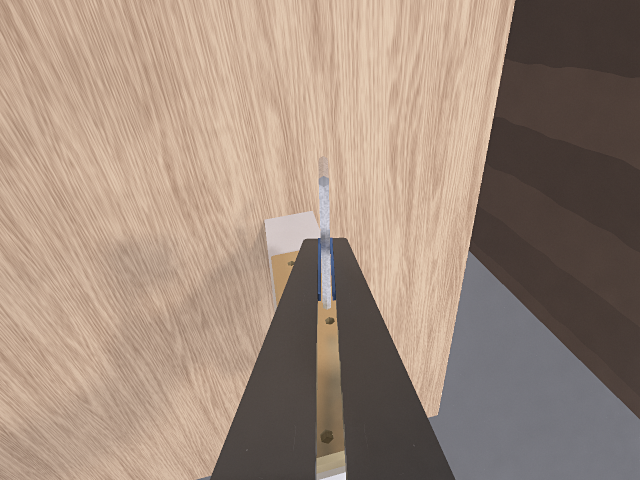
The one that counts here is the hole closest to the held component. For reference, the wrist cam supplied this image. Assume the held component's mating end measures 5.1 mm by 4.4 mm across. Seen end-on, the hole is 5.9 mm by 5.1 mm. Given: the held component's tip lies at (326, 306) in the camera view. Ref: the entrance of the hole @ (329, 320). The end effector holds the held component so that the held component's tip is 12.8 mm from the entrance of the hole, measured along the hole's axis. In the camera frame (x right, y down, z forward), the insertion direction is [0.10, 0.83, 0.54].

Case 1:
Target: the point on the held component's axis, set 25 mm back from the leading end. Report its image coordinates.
(326, 269)
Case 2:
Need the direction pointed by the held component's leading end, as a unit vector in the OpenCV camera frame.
[0.02, 0.86, 0.50]
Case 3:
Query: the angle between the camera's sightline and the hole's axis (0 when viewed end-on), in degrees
43
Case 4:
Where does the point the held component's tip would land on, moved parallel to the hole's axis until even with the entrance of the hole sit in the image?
(329, 323)
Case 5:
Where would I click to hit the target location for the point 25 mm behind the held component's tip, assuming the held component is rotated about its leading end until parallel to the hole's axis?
(322, 270)
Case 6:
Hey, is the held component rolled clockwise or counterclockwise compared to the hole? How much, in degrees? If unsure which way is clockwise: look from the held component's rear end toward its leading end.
Hard to tell from this view: somewhere between 20° clockwise and 14° counterclockwise. A closer look or another angle would help.
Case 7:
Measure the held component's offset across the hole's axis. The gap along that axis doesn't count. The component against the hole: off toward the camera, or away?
toward the camera
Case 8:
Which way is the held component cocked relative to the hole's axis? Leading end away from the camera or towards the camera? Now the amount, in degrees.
2° towards
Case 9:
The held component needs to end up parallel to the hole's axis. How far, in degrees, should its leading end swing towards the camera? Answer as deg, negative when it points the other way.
-2
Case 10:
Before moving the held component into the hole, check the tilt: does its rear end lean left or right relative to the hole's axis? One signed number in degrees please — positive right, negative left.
4
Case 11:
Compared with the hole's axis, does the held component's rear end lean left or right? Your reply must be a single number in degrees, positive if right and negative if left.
4
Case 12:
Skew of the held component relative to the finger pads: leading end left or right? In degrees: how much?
0°
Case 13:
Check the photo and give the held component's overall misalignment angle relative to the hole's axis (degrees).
5
